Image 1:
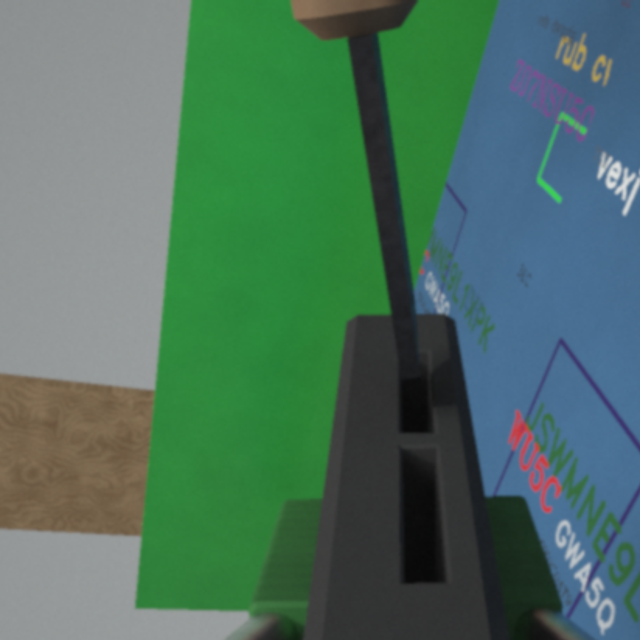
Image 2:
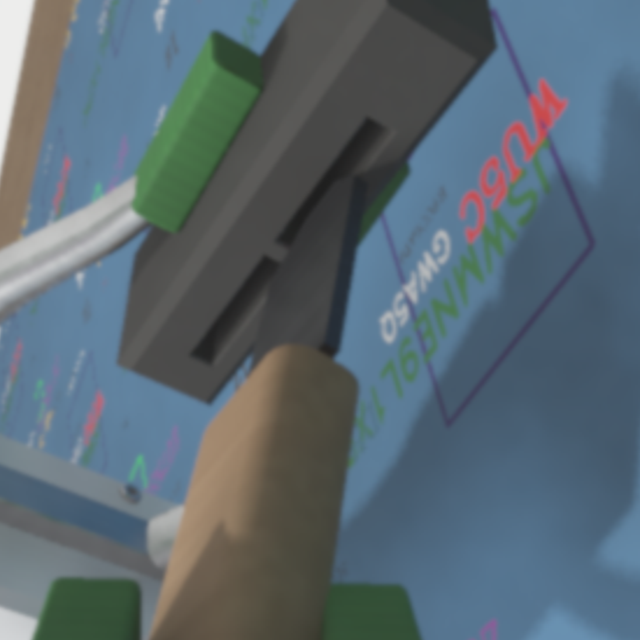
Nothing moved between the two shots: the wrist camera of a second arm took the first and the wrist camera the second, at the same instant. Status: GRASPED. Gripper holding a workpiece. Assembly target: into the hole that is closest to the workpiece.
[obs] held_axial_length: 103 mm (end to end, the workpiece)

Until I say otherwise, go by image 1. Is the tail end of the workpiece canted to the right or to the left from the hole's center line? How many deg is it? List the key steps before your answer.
Leading end at (417, 392)
30 mm back along its center line: (381, 150)
If it were straight, that would be at (416, 145)
The difference has a component of 34.6 px to the left
At about 9.29 px/mm, that's 34.6 / 9.29 = 3.7 mm
Its tail end leans asin(3.7 / 30) = 7° that way, so its leading end points to the right
Answer: Left, 7°
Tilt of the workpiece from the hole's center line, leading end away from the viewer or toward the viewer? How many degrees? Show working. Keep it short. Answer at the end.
If it were straight, the workpiece would be seen about 62° from end-on
It's seen about 61° from end-on
Its tail end leans 62 - 61 = 1° toward the viewer, so its leading end points away from the viewer
Answer: Away, 1°
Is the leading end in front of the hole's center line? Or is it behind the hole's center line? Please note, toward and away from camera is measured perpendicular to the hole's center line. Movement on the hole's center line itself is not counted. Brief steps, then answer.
Image 1: leading end at (417, 392), hole at (416, 386)
Image 2: leading end at (323, 202), hole at (332, 189)
Let g be the gap along the axis, d the offset away from image 1's camera, and s the offset to the right in image 1
s ≈ 0.1 mm
In image 1 it looks -0.7 mm out along the axis: 0.89 g + 0.46 d = -0.7
In image 2 it looks 1.8 mm out along the axis: 0.57 g - 0.67 d + 0.47 s = 1.8
Solving: g = 0.4 mm, d = -2.3 mm
Answer: In front
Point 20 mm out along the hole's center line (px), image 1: (415, 235)
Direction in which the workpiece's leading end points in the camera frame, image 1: [0.14, 0.81, 0.56]
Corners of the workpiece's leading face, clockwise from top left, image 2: (335, 181), (342, 185), (312, 223), (306, 219)
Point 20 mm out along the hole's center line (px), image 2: (333, 282)
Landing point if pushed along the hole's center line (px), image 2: (323, 201)
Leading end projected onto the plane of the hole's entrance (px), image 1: (417, 394)
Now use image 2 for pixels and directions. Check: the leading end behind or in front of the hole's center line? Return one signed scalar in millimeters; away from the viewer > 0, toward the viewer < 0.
1.9
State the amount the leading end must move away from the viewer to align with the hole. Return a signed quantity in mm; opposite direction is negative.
-1.9
